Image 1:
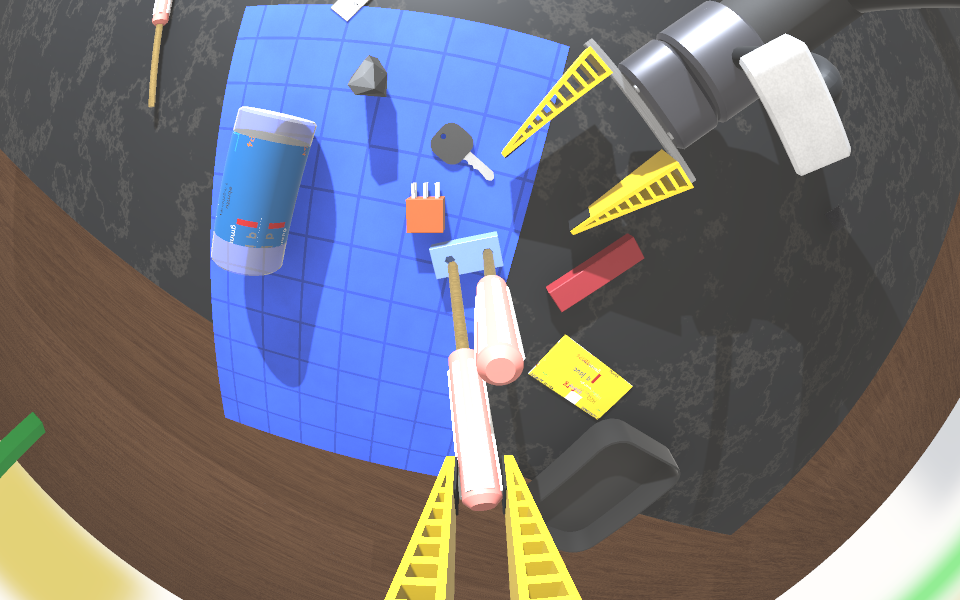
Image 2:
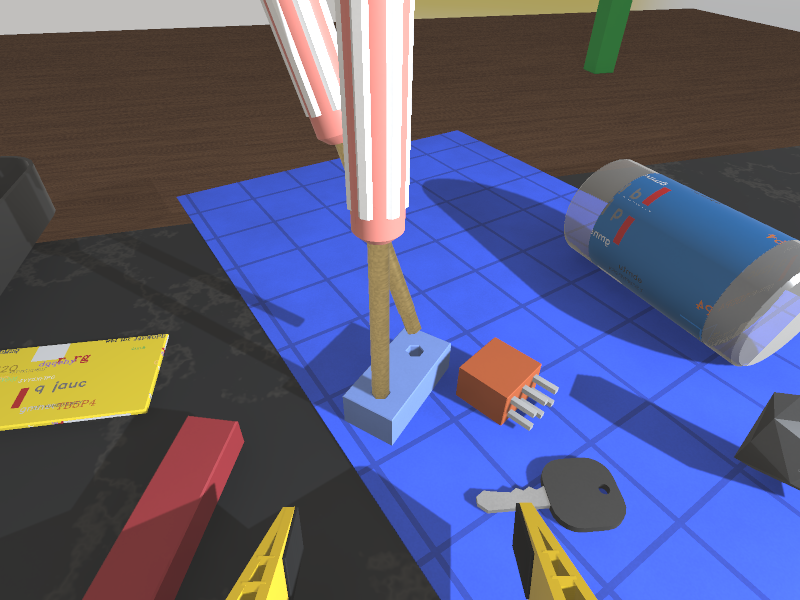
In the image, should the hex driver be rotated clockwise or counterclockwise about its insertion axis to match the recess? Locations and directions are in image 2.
counterclockwise
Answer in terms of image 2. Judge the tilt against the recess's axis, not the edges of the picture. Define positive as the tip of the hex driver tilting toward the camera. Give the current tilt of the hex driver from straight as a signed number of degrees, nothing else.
7
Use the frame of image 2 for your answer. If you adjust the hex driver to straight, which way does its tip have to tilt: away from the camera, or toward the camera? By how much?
Away from the camera, 7 degrees
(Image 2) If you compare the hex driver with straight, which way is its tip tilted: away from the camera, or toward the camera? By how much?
Toward the camera, 7 degrees
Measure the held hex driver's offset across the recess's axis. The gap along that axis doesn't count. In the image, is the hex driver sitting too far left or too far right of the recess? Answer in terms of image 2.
Left
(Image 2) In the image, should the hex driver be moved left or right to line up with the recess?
Right
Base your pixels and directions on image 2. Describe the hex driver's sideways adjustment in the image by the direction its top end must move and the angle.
Right, 19°
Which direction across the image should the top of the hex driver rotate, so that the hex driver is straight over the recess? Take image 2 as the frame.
Right
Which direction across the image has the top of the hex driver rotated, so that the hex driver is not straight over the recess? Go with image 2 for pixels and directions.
Left
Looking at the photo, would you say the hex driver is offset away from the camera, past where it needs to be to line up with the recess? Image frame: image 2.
No
